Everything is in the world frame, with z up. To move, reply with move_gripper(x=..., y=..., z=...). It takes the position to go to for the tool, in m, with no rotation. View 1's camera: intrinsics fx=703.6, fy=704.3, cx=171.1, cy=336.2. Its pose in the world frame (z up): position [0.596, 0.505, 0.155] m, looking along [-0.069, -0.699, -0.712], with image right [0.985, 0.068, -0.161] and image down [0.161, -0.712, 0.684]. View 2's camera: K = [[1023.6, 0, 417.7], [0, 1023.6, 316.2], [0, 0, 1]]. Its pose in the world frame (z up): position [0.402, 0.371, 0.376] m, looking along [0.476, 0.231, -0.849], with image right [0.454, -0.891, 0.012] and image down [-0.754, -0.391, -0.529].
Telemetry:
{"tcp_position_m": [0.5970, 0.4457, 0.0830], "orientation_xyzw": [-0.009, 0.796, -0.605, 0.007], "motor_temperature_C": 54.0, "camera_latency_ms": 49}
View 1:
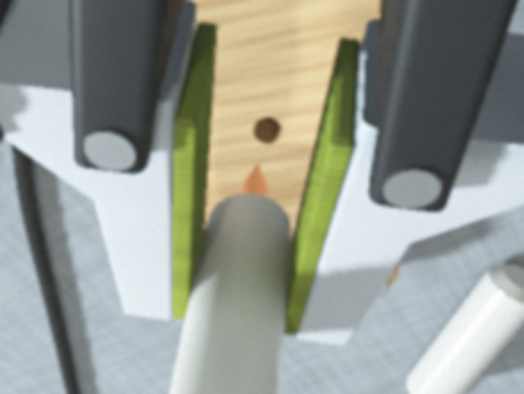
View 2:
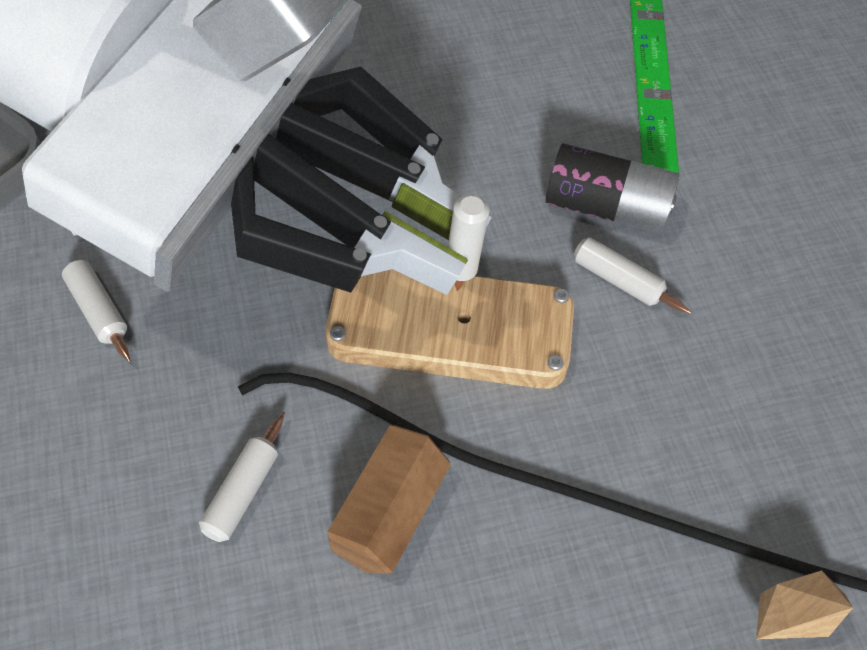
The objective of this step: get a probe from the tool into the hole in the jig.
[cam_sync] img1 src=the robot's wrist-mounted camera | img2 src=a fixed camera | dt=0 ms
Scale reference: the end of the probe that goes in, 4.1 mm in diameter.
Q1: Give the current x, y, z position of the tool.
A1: [0.5970, 0.4457, 0.0830]
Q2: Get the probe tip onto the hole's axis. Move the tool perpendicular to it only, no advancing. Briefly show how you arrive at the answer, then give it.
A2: Now at [0.5970, 0.4457, 0.0830]
Move by [0.0009, -0.0034, 0.0000]
x: 0.5970 + 0.0009 = 0.5979
y: 0.4457 - 0.0034 = 0.4423
z: 0.0830 + 0.0000 = 0.0830
Answer: move_gripper(x=0.5979, y=0.4423, z=0.0830)
